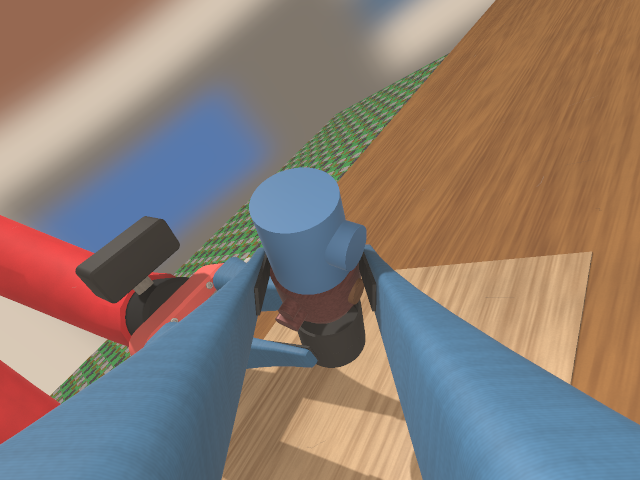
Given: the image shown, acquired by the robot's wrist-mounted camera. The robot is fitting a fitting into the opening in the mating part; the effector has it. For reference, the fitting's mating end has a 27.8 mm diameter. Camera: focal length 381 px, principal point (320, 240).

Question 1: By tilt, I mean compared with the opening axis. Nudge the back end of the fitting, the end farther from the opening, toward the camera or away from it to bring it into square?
Away from it

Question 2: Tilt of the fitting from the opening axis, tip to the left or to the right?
right

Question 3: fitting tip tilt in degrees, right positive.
2

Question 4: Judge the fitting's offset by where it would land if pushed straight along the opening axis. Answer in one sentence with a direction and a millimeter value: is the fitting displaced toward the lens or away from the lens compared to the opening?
It is displaced 2.4 mm away from the lens.

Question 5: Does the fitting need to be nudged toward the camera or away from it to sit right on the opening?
Toward it
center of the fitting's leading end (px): (324, 298)
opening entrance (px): (326, 307)
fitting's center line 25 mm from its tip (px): (314, 265)
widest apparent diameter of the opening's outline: 64 px
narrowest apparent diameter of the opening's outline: 50 px
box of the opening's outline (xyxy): [295, 283, 358, 335]
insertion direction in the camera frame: [0.16, 0.74, 0.66]
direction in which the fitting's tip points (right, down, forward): [0.17, 0.63, 0.76]
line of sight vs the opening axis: 39 degrees
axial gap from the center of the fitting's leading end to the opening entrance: 3.5 mm
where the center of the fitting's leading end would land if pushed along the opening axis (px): (325, 303)
